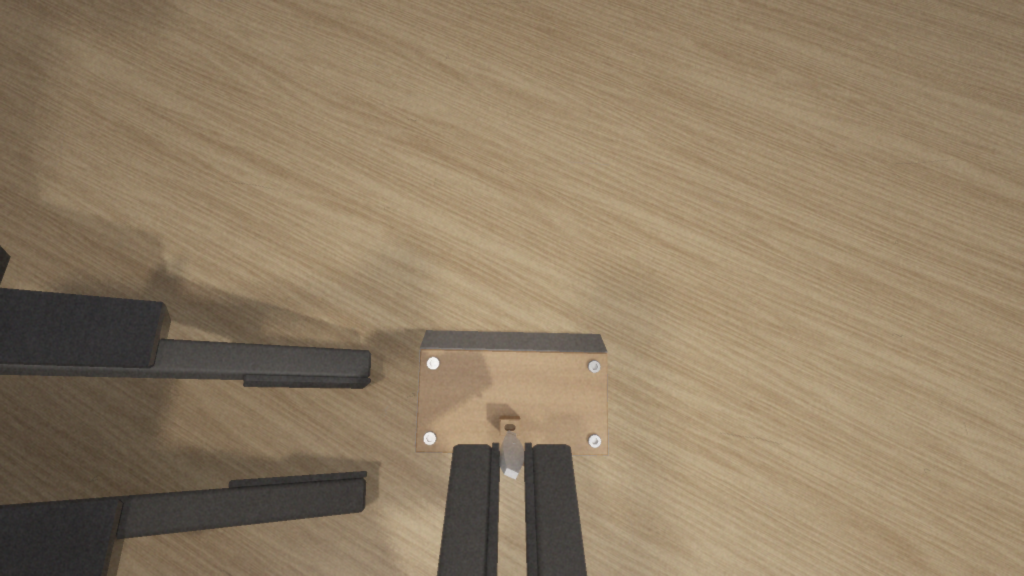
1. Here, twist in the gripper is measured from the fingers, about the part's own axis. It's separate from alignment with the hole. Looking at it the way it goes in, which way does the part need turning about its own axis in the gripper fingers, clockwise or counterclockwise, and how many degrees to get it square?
24.1° counterclockwise
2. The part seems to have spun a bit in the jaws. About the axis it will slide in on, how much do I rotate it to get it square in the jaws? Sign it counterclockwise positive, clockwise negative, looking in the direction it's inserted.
24.1°
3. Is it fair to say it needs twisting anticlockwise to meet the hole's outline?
Yes
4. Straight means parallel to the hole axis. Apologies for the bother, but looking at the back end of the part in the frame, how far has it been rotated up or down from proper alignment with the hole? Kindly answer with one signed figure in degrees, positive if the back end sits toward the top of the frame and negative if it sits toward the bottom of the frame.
-7.6°
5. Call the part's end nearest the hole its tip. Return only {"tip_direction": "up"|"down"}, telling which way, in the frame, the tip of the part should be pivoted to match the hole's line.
{"tip_direction": "down"}
